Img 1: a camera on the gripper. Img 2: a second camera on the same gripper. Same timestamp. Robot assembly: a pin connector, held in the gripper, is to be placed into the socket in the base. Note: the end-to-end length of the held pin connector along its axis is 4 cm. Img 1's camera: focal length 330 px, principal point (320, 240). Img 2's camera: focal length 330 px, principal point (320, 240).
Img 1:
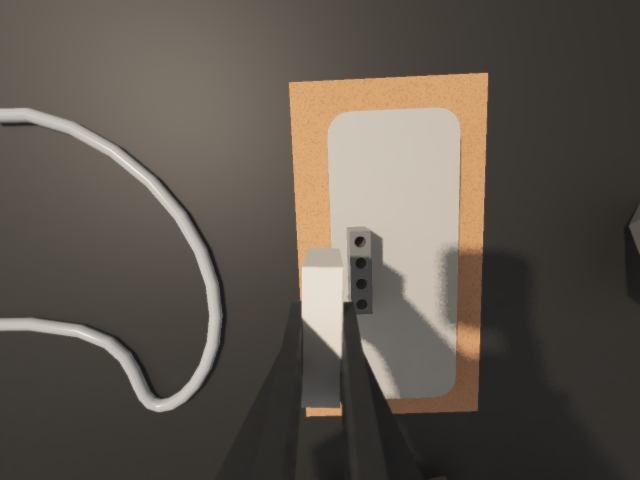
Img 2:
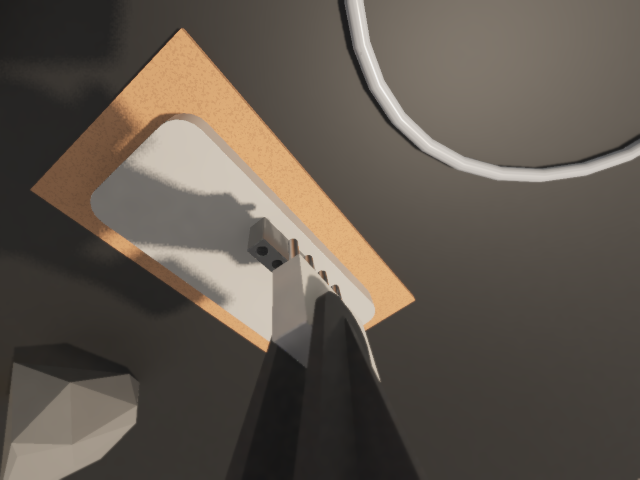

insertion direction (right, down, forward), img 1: [0.01, -0.15, 0.99]
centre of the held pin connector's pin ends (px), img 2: (315, 266)
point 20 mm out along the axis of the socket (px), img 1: (368, 290)

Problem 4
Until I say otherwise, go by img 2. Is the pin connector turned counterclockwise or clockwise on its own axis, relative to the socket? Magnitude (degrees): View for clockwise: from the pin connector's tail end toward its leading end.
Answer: clockwise, 3°
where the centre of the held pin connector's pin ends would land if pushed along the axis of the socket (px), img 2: (312, 247)
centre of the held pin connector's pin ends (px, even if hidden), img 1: (323, 287)
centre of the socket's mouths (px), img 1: (361, 274)
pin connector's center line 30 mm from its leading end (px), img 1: (322, 322)
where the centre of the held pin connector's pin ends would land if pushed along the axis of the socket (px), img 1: (323, 279)

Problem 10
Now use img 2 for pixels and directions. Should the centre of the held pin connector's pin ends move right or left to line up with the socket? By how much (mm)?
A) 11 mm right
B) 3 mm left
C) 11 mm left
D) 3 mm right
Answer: C

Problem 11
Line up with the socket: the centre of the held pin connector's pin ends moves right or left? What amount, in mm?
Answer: left, 11 mm
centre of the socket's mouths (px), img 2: (284, 271)
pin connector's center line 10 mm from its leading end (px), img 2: (318, 285)

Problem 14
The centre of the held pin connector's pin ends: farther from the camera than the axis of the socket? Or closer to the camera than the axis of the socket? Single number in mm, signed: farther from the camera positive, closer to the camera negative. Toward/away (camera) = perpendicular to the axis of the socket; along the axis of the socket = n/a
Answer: -9

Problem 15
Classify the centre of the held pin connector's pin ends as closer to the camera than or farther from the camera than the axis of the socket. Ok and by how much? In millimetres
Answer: closer, 9 mm

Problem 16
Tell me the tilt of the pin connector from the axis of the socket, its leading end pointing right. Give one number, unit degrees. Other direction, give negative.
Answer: 0
